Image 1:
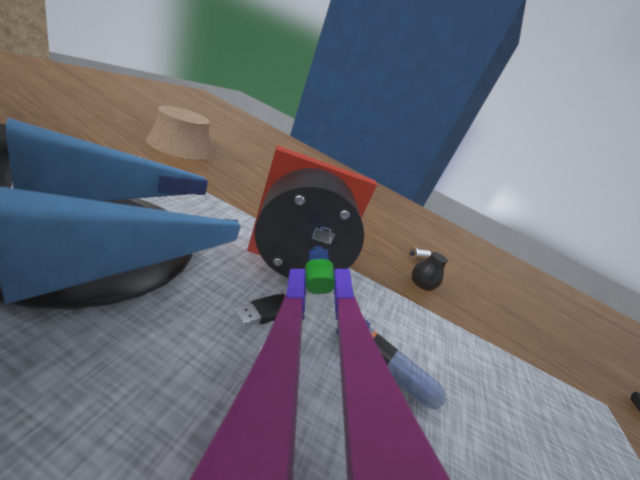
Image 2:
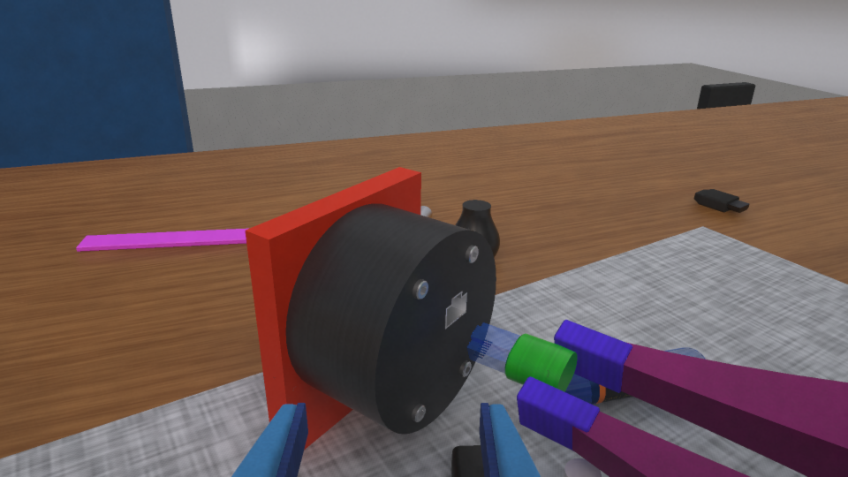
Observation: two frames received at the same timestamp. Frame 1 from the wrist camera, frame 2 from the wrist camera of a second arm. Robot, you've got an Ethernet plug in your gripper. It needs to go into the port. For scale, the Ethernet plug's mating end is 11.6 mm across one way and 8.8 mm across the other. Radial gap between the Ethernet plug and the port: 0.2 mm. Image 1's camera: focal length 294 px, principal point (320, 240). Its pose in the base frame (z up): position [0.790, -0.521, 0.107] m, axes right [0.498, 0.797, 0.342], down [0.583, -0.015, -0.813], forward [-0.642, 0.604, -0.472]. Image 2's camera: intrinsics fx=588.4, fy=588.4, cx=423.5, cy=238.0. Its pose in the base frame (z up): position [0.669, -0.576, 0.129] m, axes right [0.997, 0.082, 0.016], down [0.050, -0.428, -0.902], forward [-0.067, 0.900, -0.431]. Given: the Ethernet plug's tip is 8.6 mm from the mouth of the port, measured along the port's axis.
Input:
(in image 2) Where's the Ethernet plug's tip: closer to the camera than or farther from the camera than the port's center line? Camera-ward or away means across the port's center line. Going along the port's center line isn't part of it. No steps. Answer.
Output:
Farther
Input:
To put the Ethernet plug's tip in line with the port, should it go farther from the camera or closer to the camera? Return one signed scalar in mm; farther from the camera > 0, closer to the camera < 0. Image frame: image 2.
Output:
-5.1
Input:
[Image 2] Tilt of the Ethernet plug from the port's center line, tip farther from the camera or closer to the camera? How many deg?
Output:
Farther, 1°
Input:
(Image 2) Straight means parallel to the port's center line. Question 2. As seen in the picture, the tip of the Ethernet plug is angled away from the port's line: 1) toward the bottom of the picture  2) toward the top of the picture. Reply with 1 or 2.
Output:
1
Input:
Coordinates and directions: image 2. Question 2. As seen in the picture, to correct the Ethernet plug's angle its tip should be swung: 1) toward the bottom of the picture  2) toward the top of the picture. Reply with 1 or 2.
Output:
2
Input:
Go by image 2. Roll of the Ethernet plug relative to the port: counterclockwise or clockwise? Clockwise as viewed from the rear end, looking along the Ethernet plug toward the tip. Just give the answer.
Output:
Counterclockwise
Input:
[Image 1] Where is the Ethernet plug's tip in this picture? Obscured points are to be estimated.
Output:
(318, 253)
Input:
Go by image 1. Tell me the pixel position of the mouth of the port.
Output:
(323, 236)
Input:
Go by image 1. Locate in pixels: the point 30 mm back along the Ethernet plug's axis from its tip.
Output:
(320, 282)
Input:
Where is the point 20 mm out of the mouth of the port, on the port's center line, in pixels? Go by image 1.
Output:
(324, 253)
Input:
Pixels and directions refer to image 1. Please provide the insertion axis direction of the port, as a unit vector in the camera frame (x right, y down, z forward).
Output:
[-0.02, -0.51, 0.86]
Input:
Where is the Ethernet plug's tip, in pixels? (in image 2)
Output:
(476, 340)
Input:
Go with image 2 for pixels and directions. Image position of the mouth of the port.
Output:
(456, 310)
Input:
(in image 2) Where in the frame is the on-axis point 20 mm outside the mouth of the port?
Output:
(508, 330)
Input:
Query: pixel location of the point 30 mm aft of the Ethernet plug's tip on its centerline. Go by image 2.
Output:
(558, 371)
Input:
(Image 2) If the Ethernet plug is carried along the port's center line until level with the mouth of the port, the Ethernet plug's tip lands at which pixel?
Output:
(454, 331)
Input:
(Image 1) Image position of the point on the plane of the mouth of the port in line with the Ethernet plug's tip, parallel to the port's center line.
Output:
(318, 246)
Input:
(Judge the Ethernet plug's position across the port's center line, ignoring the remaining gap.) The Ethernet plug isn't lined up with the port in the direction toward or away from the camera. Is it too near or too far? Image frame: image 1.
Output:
Too far
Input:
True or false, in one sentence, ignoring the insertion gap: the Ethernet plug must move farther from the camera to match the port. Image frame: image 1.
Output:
False, it must not move farther from the camera.
